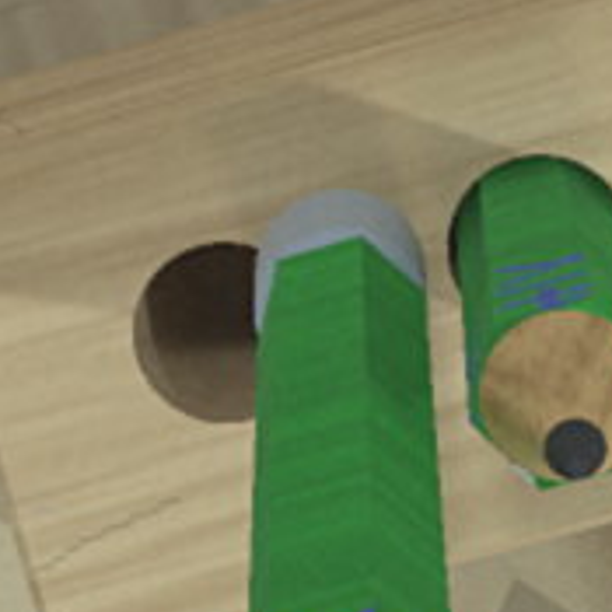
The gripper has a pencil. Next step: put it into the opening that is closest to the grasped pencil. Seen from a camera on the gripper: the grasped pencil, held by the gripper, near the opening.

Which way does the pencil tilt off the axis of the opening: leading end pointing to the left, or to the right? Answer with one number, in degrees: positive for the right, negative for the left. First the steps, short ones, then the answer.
Leading end at (340, 265)
50 mm back along its center line: (346, 564)
If it were straight, that would be at (324, 435)
The difference has a component of 21.6 px to the right
At about 19.15 px/mm, that's 21.6 / 19.15 = 1.1 mm
Its rear end leans asin(1.1 / 50) = 1° that way, so its leading end points to the left
=> -1
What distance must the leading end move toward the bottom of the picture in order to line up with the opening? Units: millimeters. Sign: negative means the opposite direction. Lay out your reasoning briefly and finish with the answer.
Leading end at (340, 265), opening at (225, 333)
Gap along the axis ≈ 0.8 mm
Pushed straight in, it lands at (340, 263)
Its miss has a component of 70.8 px toward the top of the picture
Scale that way ≈ 15.36 px/mm
Offset = 70.8 / 15.36 = 4.6 mm
=> +4.6
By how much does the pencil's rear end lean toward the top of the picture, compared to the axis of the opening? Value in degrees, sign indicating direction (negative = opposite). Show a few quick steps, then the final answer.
Leading end at (340, 265)
50 mm back along its center line: (346, 564)
If it were straight, that would be at (324, 435)
The difference has a component of 131.4 px toward the bottom of the picture
At about 18.66 px/mm, that's 131.4 / 18.66 = 7.0 mm
Its rear end leans asin(7.0 / 50) = 8° that way, so its leading end points toward the top of the picture
=> -8
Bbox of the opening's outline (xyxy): [132, 242, 317, 423]
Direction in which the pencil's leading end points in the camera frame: [0.01, -0.31, 0.95]
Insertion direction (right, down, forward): [0.03, -0.17, 0.98]
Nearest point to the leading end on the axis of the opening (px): (224, 335)
